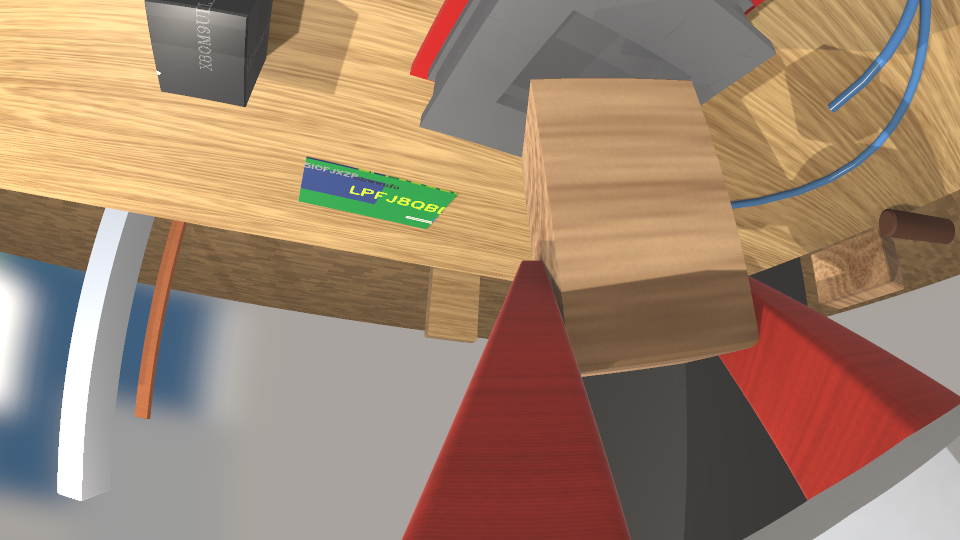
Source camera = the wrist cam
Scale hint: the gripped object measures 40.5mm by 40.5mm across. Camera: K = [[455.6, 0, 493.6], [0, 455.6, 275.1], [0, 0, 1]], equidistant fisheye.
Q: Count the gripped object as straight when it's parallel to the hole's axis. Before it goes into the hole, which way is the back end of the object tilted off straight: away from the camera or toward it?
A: The back end is tilted 5° away from the camera.

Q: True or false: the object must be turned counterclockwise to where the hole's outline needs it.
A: False

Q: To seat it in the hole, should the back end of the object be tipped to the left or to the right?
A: left
